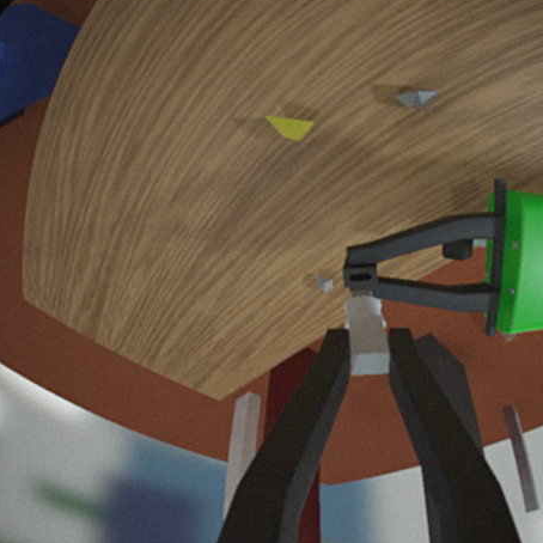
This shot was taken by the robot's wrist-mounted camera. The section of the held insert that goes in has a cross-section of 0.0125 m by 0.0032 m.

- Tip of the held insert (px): [360, 292]
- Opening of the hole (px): [360, 277]
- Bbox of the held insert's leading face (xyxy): [350, 290, 370, 295]
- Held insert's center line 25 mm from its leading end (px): [363, 315]
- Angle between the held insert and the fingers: 5°
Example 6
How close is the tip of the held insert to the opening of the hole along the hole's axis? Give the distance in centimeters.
Can't tell exactly at this size: roughly 0 to 1.6 cm. A closer look would settle it.
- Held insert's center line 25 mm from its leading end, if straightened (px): [360, 308]
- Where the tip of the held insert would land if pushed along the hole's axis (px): [361, 287]
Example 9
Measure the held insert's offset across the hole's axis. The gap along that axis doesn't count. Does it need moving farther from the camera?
No.
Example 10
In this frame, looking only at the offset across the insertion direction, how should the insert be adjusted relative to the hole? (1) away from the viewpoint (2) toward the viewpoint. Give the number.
2
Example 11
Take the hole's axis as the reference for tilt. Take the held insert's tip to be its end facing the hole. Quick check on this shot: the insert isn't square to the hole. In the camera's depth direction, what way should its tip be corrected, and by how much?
Away from the camera, 8°
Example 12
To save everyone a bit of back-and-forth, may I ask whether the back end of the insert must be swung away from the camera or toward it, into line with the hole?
Toward
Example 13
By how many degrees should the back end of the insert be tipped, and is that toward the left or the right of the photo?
5°, toward the left.
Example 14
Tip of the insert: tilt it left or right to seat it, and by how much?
Right by 5°
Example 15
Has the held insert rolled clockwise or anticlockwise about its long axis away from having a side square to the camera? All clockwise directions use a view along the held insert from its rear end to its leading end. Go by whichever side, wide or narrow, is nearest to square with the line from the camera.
Clockwise
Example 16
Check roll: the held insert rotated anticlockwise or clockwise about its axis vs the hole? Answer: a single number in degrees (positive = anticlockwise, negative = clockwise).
-3
